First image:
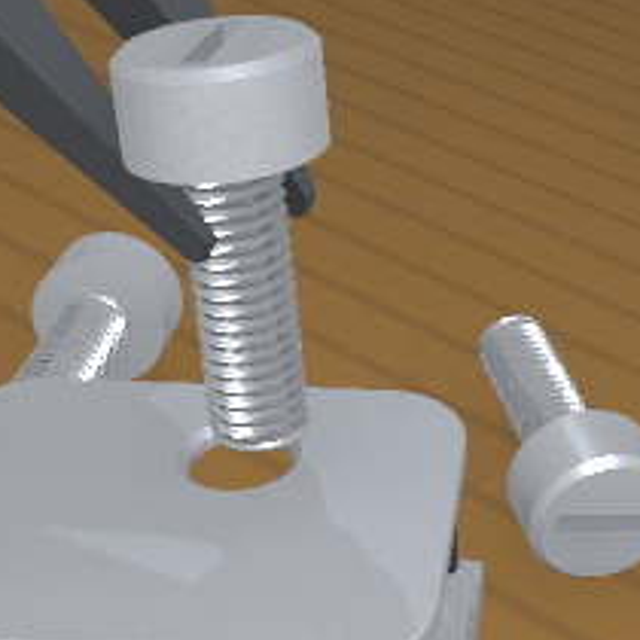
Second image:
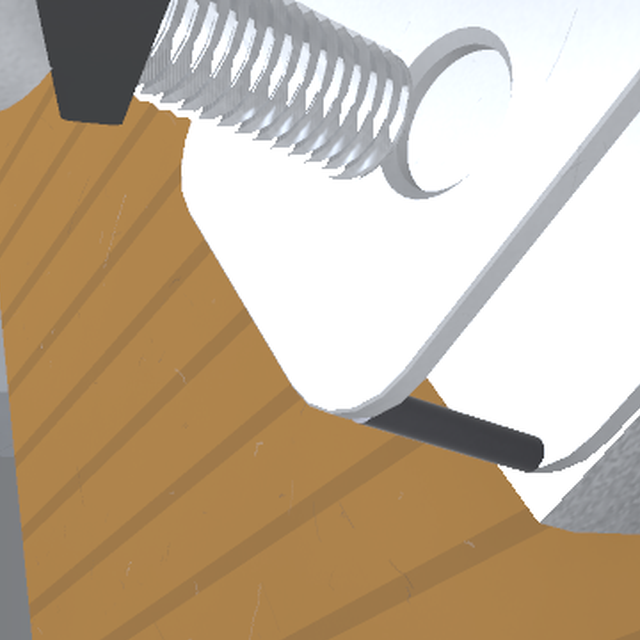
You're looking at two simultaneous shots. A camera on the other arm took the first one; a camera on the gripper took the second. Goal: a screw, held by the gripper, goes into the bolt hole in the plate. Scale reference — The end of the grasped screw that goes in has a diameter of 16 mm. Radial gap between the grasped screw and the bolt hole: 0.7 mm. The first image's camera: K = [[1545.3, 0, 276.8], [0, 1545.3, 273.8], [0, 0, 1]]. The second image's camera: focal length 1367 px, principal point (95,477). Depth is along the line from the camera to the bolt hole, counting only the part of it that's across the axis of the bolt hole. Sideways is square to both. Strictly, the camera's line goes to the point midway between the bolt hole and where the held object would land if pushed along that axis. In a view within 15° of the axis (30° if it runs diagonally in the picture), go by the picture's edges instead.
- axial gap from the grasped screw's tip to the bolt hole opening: 7 mm
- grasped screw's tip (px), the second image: (363,118)
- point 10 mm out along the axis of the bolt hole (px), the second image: (378,83)
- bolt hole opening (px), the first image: (238,453)
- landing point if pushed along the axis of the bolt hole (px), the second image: (406,137)
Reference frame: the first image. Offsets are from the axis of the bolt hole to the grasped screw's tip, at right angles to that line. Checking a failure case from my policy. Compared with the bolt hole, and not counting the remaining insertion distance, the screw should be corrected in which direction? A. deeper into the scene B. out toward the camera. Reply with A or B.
A
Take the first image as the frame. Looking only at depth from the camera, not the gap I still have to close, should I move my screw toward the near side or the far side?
Toward the far side.
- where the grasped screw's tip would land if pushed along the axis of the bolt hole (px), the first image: (264,464)
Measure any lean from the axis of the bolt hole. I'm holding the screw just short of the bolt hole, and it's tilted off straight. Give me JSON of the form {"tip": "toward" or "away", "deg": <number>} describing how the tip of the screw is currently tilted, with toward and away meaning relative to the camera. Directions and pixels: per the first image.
{"tip": "toward", "deg": 4}
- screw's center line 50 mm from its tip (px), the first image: (224,127)
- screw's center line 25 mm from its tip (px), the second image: (200,40)
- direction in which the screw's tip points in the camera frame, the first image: [0.10, 0.91, 0.40]
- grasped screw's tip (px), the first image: (260,428)
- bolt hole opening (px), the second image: (442,113)
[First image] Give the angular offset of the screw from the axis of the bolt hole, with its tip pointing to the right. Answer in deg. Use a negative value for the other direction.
1
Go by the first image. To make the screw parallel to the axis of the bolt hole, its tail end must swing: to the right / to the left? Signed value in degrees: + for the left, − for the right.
-1
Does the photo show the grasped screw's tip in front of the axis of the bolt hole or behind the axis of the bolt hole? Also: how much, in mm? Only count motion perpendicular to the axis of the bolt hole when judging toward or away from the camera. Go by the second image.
behind, 4 mm
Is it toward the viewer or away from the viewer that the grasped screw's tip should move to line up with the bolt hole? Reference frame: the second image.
toward
